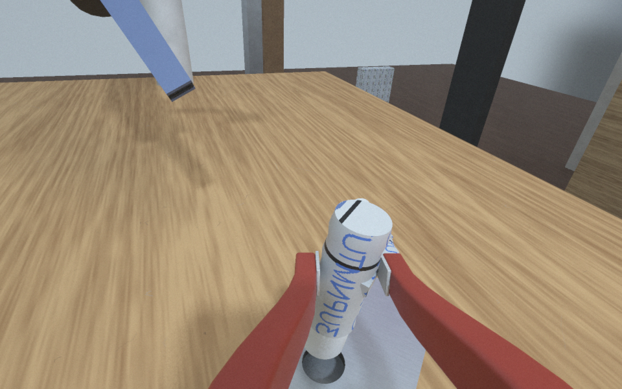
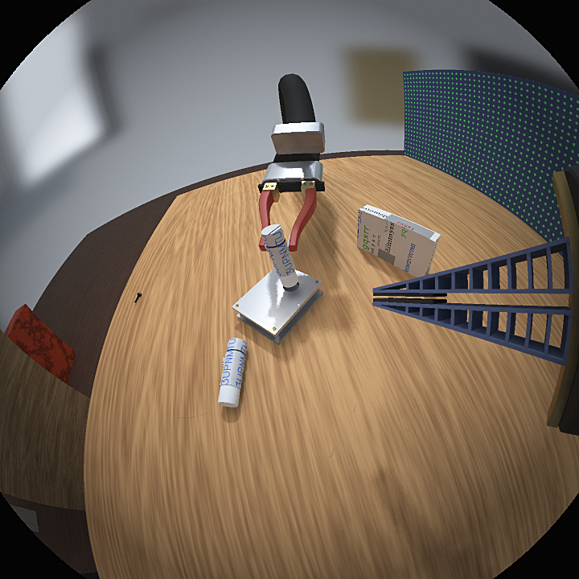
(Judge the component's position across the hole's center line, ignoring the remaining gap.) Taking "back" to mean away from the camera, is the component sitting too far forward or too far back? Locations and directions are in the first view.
too far back
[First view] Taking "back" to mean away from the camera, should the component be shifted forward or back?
forward
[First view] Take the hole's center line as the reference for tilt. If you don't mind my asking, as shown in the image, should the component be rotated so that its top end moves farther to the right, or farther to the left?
Its top end should move 8° farther to the left.
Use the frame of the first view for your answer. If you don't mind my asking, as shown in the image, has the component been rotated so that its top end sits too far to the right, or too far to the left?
Its top end sits 8° too far to the right.
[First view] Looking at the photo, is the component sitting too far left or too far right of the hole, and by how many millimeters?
Too far left, 1.9 mm
